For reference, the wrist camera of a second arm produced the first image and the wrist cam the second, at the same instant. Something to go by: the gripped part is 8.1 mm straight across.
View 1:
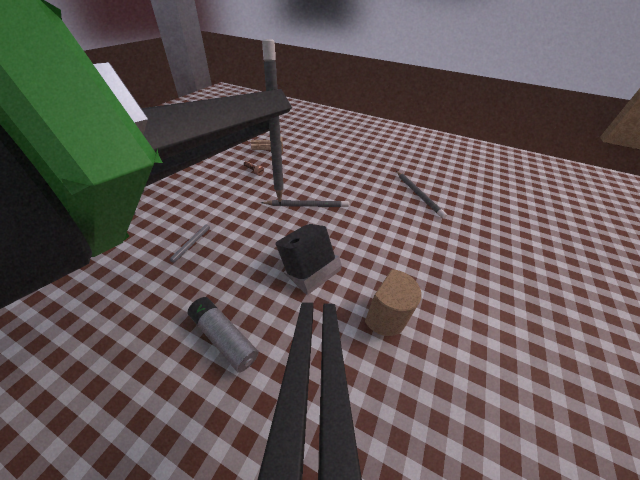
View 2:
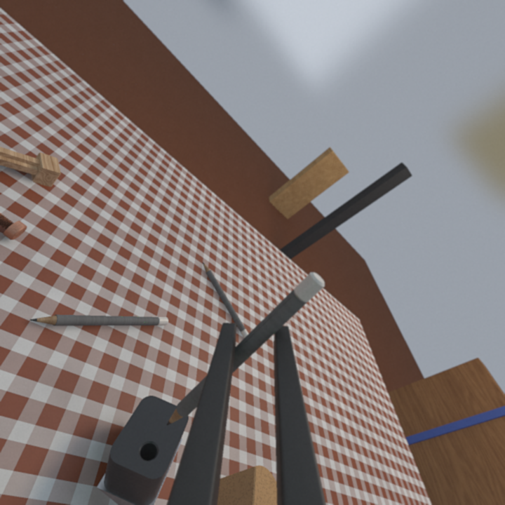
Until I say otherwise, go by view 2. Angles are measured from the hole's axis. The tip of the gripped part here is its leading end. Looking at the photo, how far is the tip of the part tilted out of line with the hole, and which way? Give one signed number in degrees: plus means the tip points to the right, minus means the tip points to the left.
-20°
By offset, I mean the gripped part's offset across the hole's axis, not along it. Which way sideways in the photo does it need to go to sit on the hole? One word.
left
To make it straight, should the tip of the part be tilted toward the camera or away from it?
The tip should be tilted 3° away from the camera.
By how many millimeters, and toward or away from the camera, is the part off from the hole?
5.6 mm toward the camera.
